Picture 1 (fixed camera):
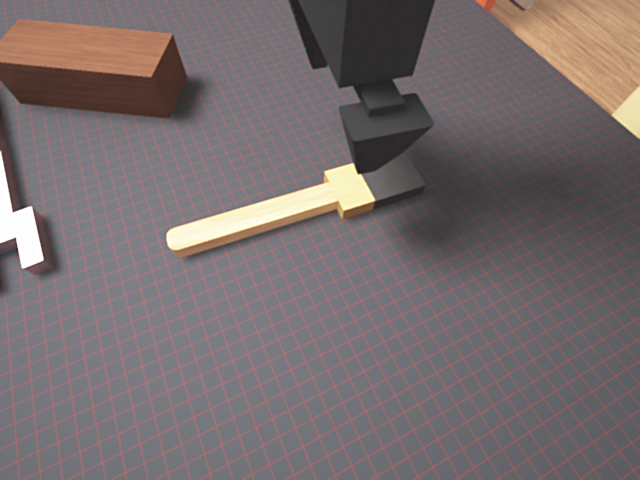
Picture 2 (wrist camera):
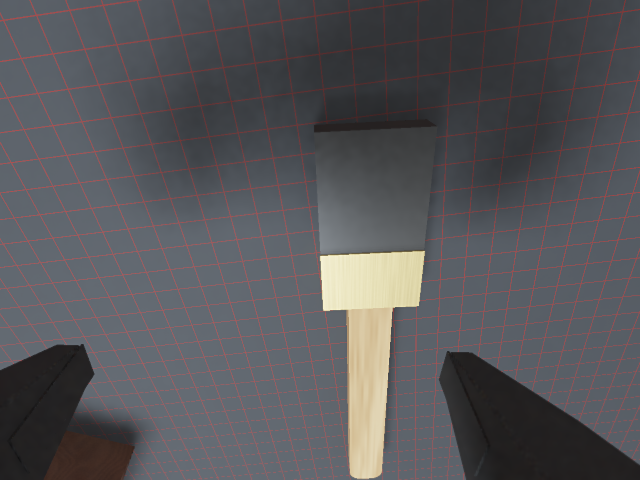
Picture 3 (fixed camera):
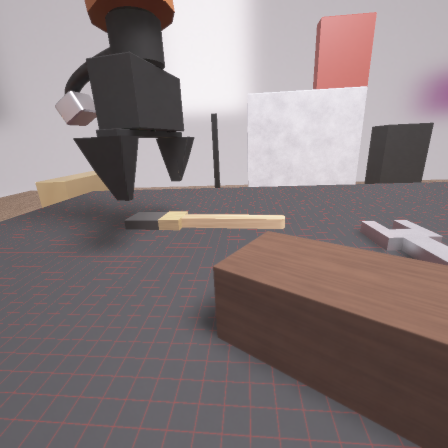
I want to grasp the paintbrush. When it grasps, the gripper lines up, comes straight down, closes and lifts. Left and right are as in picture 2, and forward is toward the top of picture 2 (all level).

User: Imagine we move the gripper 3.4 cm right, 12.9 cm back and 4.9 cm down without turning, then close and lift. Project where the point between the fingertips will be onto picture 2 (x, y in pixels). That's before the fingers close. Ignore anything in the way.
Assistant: [352, 454]

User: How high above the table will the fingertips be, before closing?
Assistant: 0.5 cm

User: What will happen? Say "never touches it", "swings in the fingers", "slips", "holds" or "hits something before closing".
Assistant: holds
